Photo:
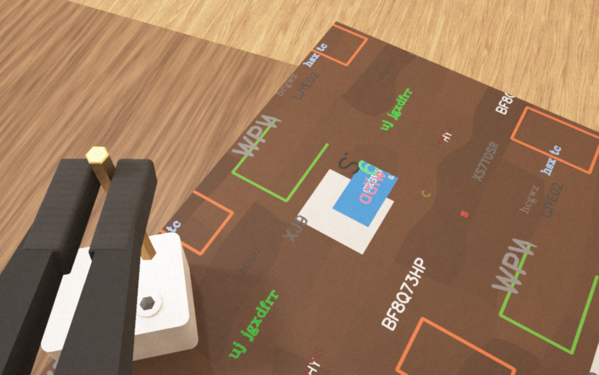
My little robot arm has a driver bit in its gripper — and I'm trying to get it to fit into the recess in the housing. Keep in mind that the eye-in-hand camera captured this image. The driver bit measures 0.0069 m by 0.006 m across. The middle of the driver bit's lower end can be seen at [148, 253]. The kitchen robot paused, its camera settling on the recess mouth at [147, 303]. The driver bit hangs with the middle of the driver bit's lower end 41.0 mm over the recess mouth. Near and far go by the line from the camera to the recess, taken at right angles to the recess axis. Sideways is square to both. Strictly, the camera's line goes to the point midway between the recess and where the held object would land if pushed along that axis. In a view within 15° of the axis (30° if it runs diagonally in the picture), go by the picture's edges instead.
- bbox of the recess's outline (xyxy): [139, 296, 155, 310]
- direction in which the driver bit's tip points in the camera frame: [-0.02, 0.51, 0.86]
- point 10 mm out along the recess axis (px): [142, 294]
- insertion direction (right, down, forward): [-0.03, 0.54, 0.84]
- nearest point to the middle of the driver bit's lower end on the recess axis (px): [126, 265]
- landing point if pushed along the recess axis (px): [165, 292]

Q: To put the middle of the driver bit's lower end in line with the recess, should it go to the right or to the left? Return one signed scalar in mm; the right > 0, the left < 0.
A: -9.2

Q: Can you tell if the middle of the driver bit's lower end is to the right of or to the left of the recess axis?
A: right

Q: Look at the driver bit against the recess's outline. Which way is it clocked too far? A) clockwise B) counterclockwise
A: A

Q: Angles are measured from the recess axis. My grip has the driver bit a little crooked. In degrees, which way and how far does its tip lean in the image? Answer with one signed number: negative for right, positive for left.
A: -2°

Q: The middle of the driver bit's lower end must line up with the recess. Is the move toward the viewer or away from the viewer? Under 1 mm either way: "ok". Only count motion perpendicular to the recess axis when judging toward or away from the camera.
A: ok

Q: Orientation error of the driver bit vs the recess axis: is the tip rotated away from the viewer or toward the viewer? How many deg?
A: away, 2°

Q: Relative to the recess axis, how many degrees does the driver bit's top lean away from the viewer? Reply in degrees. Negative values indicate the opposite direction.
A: -2
